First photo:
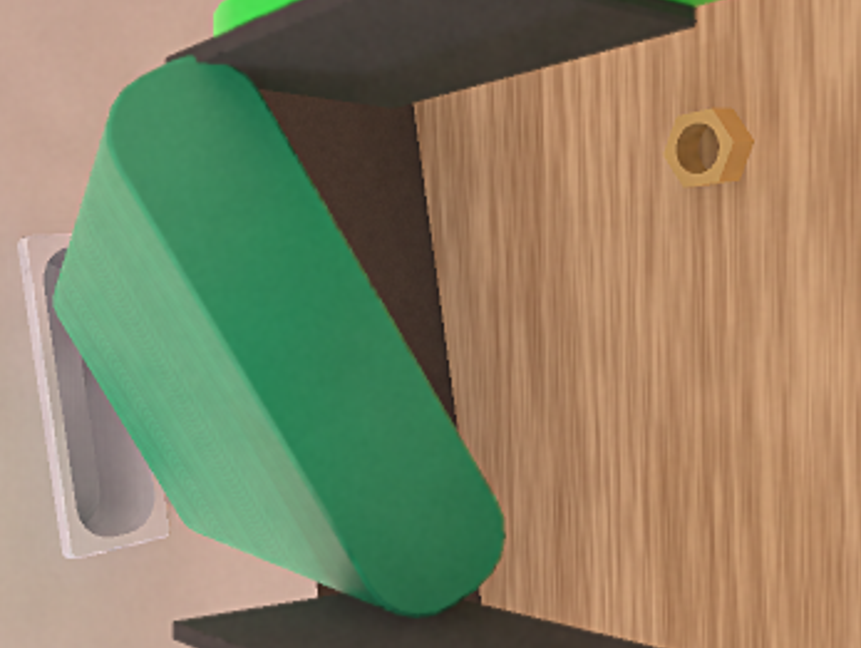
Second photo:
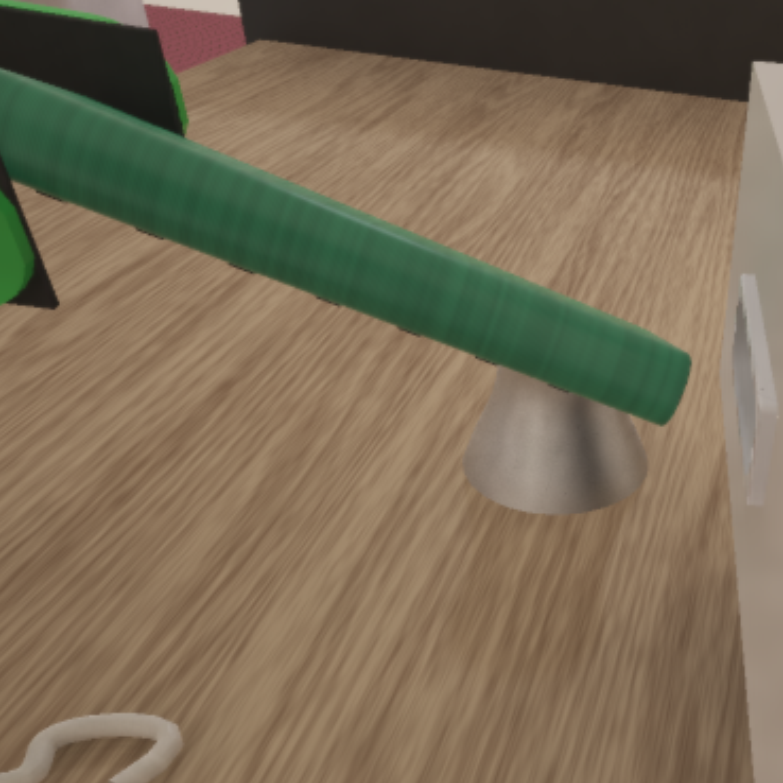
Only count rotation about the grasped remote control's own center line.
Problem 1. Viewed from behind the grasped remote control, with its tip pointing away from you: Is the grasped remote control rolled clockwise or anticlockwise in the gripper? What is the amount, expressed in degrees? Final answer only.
30 degrees anticlockwise
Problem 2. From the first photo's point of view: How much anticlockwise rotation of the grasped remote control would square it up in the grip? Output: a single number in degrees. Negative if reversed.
-30
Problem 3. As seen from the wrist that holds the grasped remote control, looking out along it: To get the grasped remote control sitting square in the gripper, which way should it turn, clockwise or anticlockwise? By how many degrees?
30 degrees clockwise
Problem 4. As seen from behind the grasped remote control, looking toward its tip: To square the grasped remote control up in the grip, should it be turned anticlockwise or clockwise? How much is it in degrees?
30 degrees clockwise
